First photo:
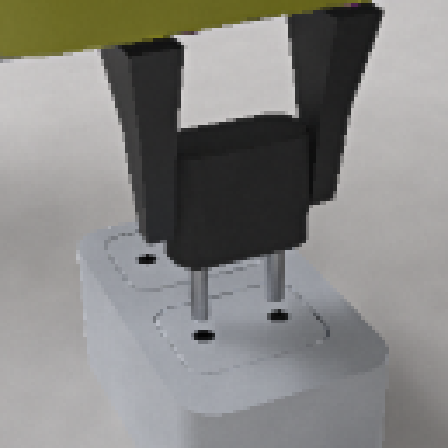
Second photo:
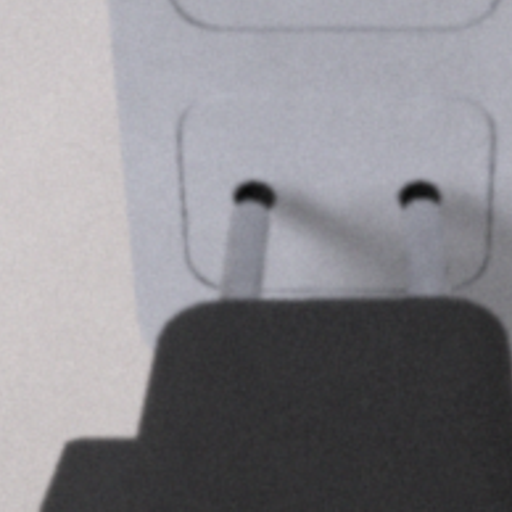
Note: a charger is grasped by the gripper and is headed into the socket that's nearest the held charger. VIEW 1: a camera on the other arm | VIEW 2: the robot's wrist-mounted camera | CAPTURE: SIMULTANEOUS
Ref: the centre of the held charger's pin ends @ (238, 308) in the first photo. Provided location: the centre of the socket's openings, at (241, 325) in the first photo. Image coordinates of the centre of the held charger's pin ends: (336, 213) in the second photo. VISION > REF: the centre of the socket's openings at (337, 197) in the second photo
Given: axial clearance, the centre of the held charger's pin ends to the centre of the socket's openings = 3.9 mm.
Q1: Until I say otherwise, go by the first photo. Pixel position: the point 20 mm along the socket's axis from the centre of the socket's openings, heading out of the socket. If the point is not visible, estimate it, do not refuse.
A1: (240, 253)

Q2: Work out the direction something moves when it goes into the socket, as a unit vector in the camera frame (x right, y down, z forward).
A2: [0.01, 0.94, 0.35]

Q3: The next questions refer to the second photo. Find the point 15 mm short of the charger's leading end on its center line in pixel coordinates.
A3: (333, 338)

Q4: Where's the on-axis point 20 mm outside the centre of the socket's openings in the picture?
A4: (331, 367)

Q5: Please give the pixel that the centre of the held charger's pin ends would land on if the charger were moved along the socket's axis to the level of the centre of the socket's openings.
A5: (337, 185)

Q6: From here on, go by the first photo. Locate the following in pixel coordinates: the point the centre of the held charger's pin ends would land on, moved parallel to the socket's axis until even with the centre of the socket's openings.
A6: (238, 322)

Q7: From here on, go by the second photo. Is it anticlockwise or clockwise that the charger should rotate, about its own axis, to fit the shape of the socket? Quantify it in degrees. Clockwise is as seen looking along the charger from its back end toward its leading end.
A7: 0°

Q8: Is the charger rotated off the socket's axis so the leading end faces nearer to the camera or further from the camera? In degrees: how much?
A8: further, 2°

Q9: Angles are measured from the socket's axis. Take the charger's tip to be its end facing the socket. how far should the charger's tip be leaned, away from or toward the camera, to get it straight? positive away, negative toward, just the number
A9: -2°

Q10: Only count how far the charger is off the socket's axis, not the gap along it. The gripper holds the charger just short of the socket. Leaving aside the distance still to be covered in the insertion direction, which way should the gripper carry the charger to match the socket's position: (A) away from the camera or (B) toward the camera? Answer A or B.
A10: A

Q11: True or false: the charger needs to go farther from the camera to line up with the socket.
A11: True
